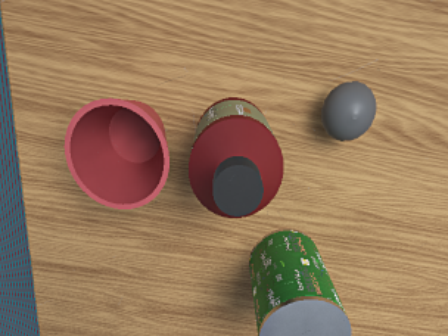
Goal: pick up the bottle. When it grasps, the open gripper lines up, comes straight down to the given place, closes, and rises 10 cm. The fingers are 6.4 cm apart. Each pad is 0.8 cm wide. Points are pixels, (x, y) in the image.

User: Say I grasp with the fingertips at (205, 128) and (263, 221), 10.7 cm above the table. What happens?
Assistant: It's held firmly, and lifts cleanly.
